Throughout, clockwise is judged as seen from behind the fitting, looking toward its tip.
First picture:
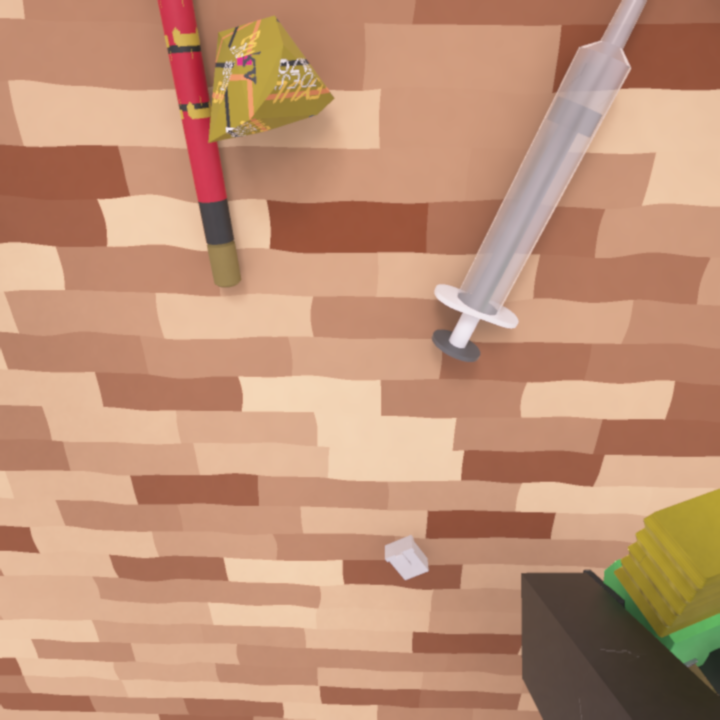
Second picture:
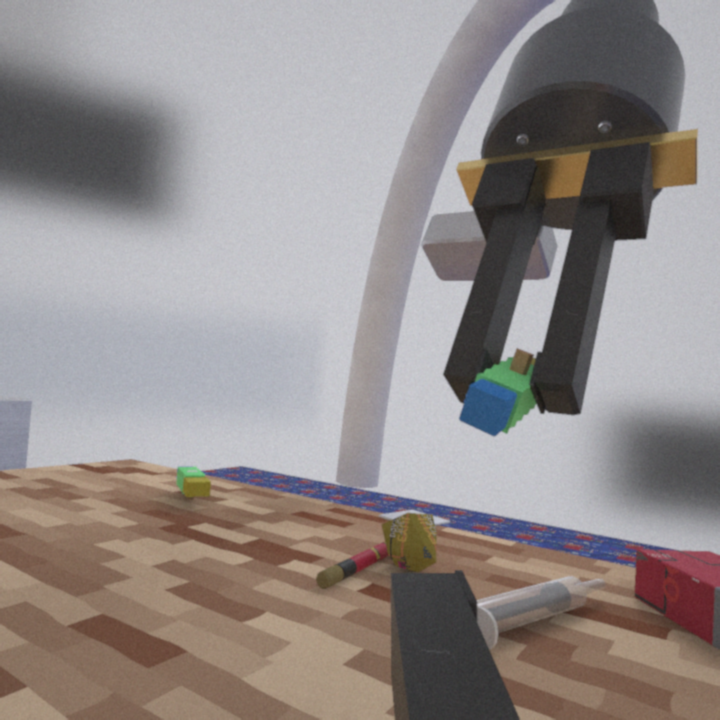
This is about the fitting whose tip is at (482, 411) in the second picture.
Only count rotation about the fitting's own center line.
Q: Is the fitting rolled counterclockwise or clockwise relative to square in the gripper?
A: counterclockwise
